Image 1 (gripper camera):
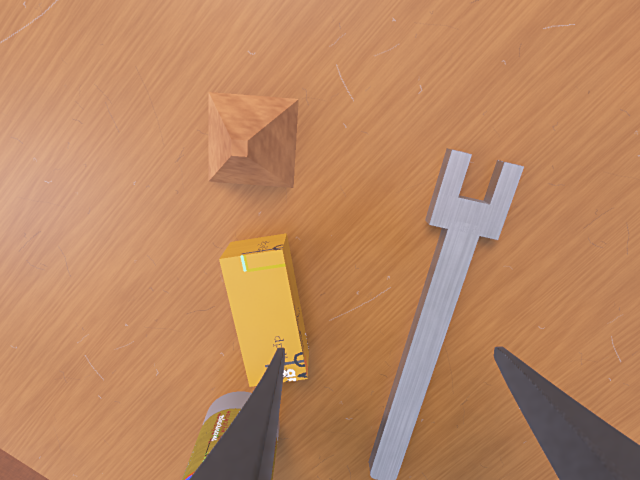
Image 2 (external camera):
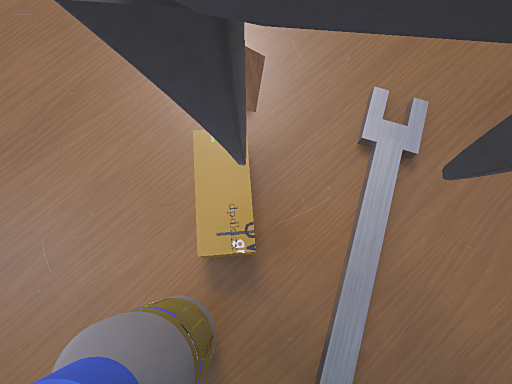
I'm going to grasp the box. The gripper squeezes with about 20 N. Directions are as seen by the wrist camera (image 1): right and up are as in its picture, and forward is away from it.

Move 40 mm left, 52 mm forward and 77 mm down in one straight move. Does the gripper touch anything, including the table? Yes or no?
Yes
